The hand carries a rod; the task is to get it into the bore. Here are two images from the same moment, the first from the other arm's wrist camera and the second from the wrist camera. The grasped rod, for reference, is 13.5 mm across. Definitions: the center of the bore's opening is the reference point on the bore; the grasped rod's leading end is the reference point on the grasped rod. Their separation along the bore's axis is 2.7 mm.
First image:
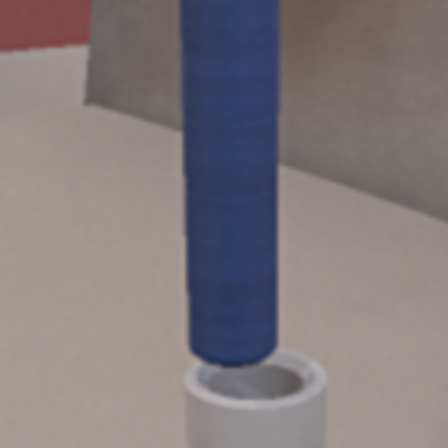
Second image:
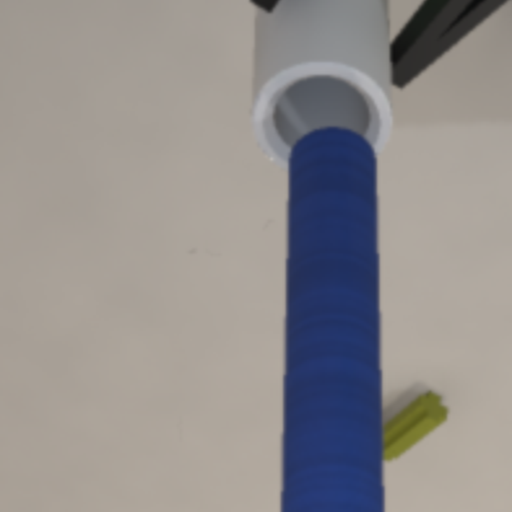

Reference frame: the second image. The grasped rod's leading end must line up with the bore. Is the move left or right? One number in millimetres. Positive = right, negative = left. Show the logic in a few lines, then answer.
Leading end at [332, 157], bore at [321, 125]
Gap along the axis ≈ 2.7 mm
Pushed straight in, it lands at [332, 145]
Its miss has a component of 11.0 px right
Scale that way ≈ 6.54 px/mm
Offset = 11.0 / 6.54 = 1.7 mm
Answer: -1.7
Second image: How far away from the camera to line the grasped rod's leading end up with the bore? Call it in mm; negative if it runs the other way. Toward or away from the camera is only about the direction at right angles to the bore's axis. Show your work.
The second image: leading end at [332, 157], bore at [321, 125]
The first image: leading end at [233, 352], bore at [255, 374]
Let g be the gap along the axis, d the offset away from the second image's camera, and s the offset to the right in the second image
s ≈ 1.7 mm
In the second image it looks 4.5 mm out along the axis: 0.66 g + 0.75 d - 0.01 s = 4.5
In the first image it looks 3.3 mm out along the axis: 0.91 g + 0.36 d - 0.23 s = 3.3
Solving: g = 2.6 mm, d = 3.8 mm
Answer: -3.8
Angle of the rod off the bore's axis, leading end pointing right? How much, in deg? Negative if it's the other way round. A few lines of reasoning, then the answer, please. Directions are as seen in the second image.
Leading end at [332, 157]
50 mm back along its center line: [332, 430]
If it were straight, that would be at [332, 430]
The difference has a component of 0.0 px right
At about 7.42 px/mm, that's 0.0 / 7.42 = 0.0 mm
Its rear end leans asin(0.0 / 50) = 0° that way
Answer: 0
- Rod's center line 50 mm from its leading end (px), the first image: [229, 17]
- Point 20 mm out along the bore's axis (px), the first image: [255, 247]
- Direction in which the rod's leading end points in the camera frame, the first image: [0.00, 0.86, 0.50]
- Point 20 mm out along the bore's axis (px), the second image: [321, 226]
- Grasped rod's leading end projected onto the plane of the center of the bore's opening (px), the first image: [233, 368]
